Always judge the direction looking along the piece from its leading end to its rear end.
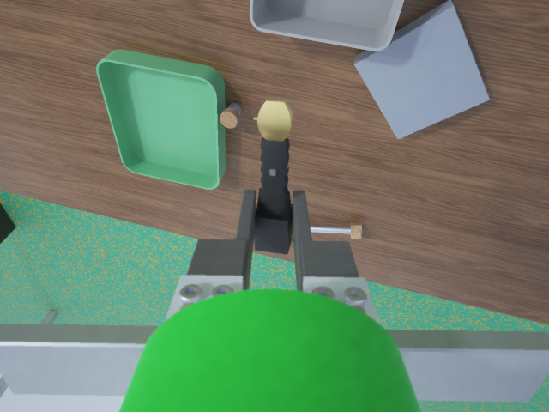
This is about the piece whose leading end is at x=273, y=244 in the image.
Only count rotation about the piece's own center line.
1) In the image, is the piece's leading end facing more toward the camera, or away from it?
Away
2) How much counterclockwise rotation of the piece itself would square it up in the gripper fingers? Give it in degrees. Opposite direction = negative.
-12
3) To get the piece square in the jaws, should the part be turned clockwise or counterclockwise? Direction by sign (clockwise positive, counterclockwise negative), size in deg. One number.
12
